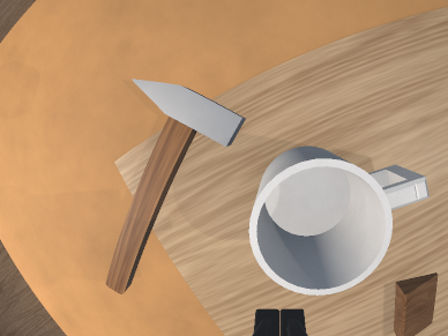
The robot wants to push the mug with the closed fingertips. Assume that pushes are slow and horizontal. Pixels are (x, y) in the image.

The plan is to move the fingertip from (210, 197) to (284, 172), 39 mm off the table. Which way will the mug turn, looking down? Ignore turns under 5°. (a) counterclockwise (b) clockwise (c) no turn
b
